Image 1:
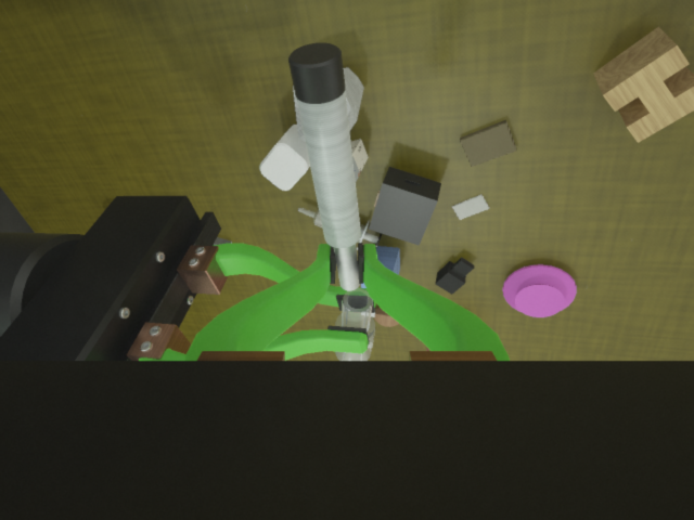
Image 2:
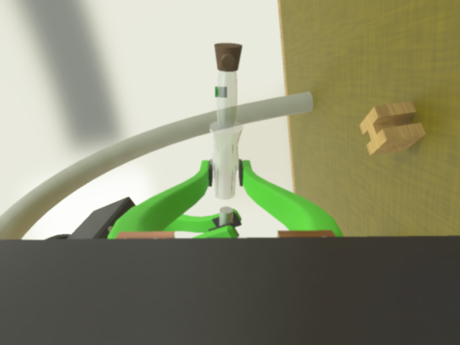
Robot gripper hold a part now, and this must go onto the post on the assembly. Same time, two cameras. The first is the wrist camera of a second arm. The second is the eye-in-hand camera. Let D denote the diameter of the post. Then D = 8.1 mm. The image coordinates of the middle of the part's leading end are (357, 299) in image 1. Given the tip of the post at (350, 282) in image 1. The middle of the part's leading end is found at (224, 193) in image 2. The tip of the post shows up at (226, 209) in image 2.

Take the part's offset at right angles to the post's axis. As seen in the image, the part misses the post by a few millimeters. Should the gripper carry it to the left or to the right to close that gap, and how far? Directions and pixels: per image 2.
To the right, 1.0 mm
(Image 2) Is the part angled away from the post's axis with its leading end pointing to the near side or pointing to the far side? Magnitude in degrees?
Far side, 8.1 degrees
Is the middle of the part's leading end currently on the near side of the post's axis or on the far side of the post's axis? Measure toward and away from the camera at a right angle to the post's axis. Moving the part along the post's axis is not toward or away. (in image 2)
Far side
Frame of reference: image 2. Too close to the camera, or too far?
Too far.
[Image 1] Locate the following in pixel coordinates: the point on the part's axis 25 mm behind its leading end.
(354, 330)
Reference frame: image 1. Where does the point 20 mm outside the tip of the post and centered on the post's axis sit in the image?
(354, 311)
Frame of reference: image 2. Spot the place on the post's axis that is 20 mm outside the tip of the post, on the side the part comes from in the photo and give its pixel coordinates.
(226, 180)
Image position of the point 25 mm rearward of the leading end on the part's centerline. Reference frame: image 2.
(225, 157)
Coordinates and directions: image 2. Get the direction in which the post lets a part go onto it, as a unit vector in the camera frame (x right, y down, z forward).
[-0.01, 0.91, 0.41]
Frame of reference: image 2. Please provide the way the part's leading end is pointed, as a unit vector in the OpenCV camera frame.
[-0.03, 0.84, 0.53]
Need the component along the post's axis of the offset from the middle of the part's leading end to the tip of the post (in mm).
9.8 mm
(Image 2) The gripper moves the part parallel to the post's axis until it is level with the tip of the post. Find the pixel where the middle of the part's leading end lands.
(224, 207)
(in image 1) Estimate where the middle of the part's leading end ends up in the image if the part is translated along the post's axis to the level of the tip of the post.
(355, 285)
